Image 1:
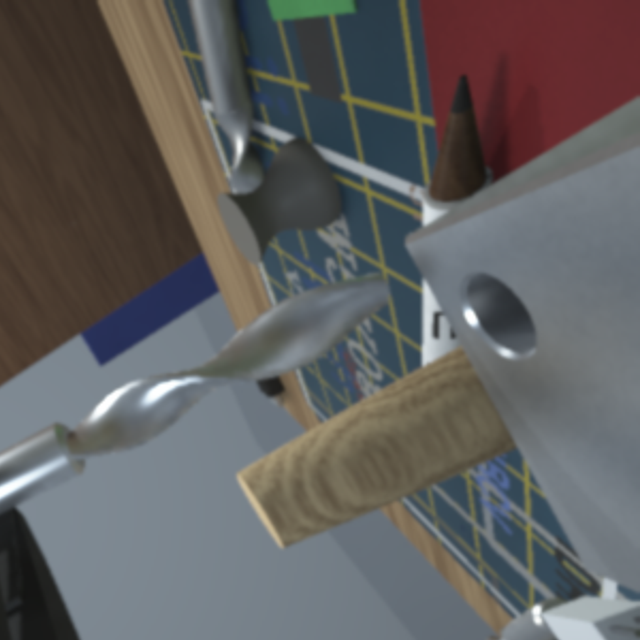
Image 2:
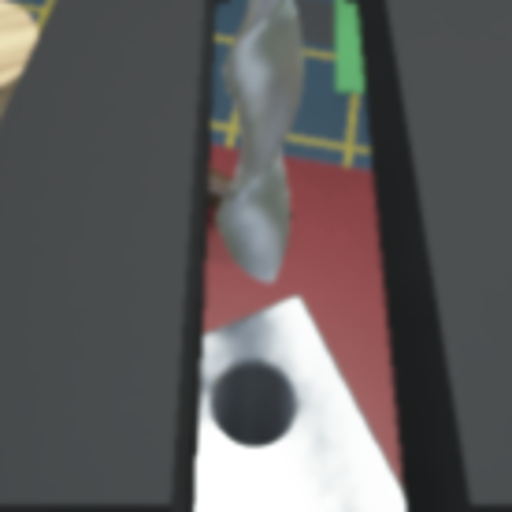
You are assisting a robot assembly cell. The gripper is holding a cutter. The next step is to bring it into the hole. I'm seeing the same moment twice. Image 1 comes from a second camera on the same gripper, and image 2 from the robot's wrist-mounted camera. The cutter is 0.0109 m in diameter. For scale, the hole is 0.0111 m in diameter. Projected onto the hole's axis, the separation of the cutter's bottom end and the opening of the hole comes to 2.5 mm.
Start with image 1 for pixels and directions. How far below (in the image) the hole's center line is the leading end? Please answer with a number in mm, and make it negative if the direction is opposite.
-10.7
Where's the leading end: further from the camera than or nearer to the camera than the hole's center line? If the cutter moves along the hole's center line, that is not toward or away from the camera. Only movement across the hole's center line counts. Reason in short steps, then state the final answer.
Image 1: leading end at [379, 289], hole at [496, 316]
Image 2: leading end at [250, 256], hole at [253, 402]
Let g be the gap along the axis, d the offset away from image 1's camera, and s the offset downward in image 1
s ≈ -10.7 mm
In image 1 it looks 8.8 mm out along the axis: 0.92 g + 0.4 d + 0.02 s = 8.8
In image 2 it looks -2.6 mm across the axis (right is positive): -0.64 d - 0.77 s = -2.6
Solving: g = 2.4 mm, d = 16.9 mm
So: Further
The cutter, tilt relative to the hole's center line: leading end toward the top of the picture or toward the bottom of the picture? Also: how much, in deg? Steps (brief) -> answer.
Leading end at [379, 289]
50 mm back along its center line: [80, 442]
If it were straight, that would be at [84, 461]
The difference has a component of 20.5 px toward the top of the picture
At about 5.52 px/mm, that's 20.5 / 5.52 = 3.7 mm
Its back end leans asin(3.7 / 50) = 4° that way, so its leading end points toward the bottom of the picture
So: Down, 4°
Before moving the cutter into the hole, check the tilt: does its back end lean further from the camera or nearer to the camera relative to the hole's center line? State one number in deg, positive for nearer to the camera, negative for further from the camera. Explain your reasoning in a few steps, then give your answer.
If it were straight, the cutter would be seen about 71° from end-on
It's seen about 77° from end-on
Its back end leans 77 - 71 = 6° further from the camera, so its leading end points nearer to the camera
So: -6
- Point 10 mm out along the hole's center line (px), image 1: [408, 363]
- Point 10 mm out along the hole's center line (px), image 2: [257, 362]
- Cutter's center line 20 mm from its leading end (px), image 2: [257, 154]
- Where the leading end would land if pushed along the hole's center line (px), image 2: [249, 266]
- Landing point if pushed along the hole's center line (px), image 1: [396, 279]
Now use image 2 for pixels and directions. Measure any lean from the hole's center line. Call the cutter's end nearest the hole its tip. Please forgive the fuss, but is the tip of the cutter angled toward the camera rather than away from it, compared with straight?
Yes
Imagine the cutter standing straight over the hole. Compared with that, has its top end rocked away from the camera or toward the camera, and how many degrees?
Away from the camera, 7 degrees.
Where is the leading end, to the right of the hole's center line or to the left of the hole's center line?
Left
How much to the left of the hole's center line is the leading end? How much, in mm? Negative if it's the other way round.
2.3
